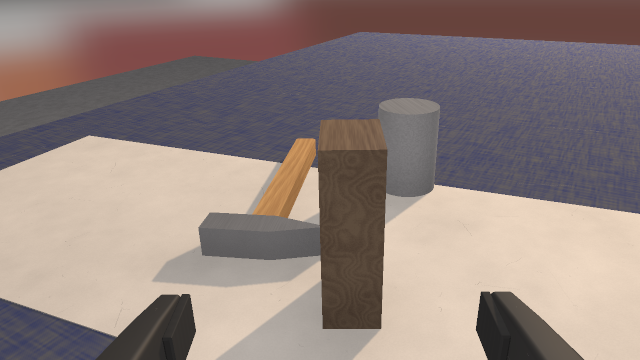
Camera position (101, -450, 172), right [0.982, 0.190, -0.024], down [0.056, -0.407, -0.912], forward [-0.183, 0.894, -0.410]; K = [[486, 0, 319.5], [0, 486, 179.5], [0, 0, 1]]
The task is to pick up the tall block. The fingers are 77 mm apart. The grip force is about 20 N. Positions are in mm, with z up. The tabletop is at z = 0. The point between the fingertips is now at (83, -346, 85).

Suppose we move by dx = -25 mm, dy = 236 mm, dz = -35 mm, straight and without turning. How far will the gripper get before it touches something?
About 189 mm

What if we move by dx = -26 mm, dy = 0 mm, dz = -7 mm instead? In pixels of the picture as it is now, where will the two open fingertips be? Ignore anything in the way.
(111, 321) and (378, 319)

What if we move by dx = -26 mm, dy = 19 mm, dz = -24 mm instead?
(154, 323) and (383, 322)

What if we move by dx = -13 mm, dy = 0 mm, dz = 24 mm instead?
(135, 234) and (435, 230)

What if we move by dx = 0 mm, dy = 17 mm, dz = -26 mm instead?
(225, 342) and (463, 341)

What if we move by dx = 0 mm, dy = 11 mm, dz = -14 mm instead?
(215, 323) and (469, 322)

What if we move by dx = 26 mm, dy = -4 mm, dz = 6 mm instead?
(279, 313) and (590, 311)
